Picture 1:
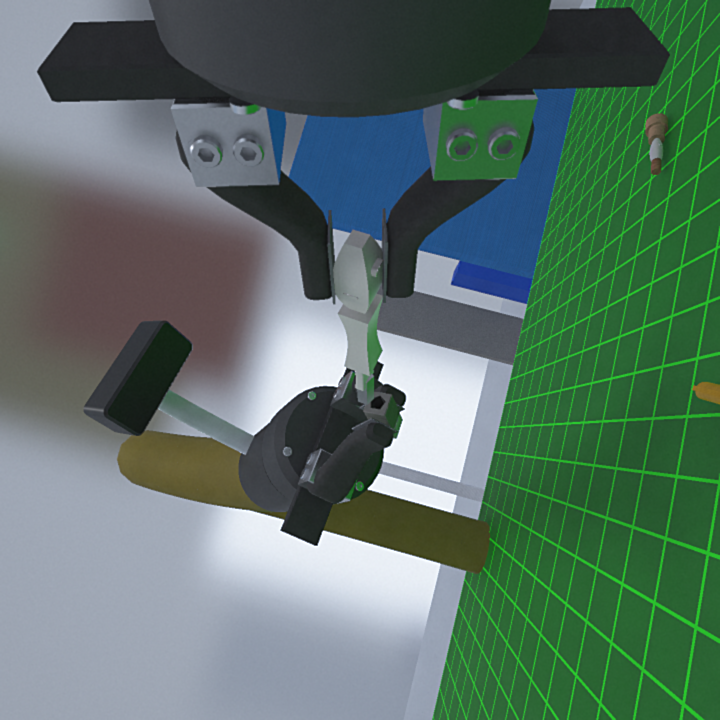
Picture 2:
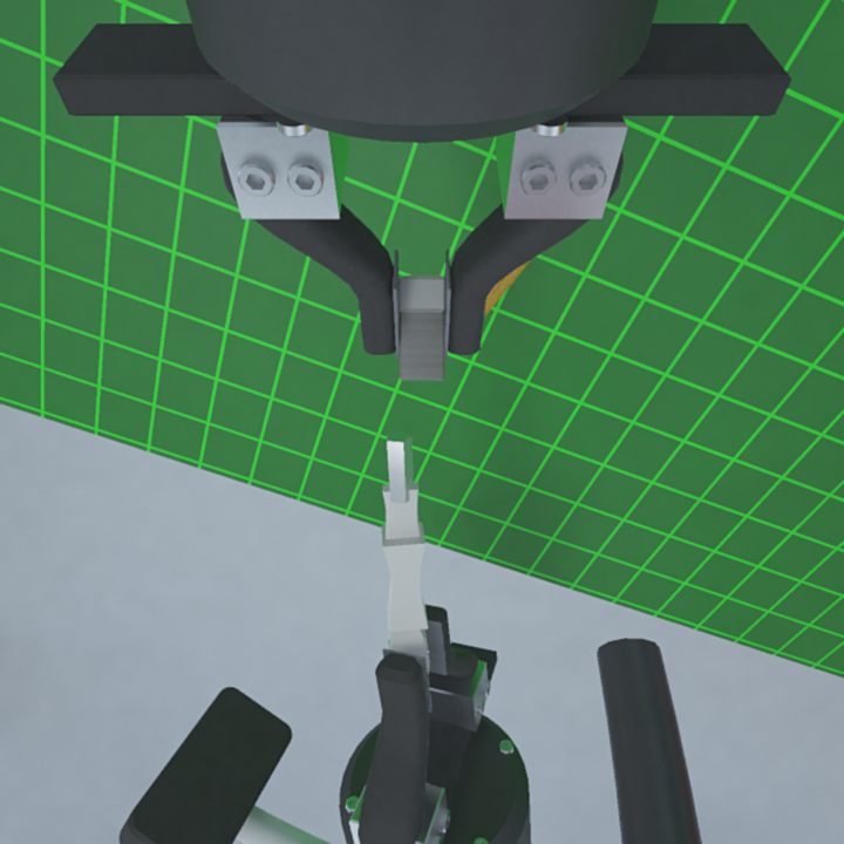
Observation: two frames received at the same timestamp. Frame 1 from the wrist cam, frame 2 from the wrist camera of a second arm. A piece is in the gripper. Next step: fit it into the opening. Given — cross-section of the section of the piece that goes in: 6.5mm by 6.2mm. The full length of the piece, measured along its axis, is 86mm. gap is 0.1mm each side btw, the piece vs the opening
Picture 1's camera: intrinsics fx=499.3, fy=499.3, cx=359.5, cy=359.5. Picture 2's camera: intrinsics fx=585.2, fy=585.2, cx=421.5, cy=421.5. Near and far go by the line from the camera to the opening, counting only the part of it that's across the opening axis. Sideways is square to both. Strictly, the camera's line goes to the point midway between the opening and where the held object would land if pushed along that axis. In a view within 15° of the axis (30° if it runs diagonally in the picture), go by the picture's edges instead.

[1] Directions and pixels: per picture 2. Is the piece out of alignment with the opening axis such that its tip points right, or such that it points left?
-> Left
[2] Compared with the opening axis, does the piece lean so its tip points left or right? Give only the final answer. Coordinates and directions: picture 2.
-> Left
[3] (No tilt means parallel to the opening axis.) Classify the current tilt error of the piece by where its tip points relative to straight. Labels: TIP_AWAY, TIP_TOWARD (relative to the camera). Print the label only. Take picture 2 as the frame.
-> TIP_TOWARD
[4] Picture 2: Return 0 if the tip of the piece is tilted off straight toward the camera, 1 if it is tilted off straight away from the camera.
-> 0
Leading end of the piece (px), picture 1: (365, 397)
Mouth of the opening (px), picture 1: (377, 402)
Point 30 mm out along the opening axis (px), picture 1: (357, 364)
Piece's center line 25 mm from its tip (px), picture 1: (363, 365)
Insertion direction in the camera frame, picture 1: [0.28, 0.55, 0.79]
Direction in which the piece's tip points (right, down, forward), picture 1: [0.03, 0.53, 0.85]
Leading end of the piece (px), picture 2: (398, 437)
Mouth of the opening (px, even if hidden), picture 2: (422, 378)
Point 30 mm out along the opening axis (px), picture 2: (422, 496)
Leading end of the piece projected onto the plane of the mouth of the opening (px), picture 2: (397, 377)
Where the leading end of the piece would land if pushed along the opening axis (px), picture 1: (375, 415)
